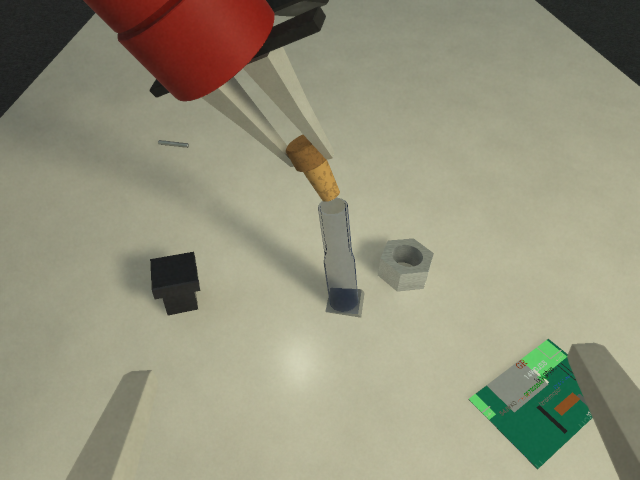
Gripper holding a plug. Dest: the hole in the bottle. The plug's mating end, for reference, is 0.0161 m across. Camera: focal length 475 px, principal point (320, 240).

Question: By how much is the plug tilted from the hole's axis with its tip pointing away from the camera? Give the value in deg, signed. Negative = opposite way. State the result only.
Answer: -8
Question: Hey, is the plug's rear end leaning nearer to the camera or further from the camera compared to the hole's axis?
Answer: further
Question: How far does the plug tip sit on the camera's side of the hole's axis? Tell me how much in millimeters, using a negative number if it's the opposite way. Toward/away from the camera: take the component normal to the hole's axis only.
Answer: 1
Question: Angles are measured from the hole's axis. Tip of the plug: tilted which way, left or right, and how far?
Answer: 19° to the right
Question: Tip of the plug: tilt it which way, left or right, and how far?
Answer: 19° to the left
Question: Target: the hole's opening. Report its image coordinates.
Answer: (332, 206)
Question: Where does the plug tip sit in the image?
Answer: (330, 195)
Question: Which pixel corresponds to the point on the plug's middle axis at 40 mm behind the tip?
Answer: (302, 142)
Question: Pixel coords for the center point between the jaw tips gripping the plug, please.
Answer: (312, 160)
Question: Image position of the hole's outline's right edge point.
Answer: (345, 204)
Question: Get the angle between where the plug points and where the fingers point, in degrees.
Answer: 16 degrees
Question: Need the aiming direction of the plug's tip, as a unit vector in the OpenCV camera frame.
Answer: [0.44, 0.74, 0.51]
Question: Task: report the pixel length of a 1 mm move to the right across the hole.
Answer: 1.5
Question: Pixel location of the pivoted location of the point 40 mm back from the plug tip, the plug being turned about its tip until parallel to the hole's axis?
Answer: (324, 139)
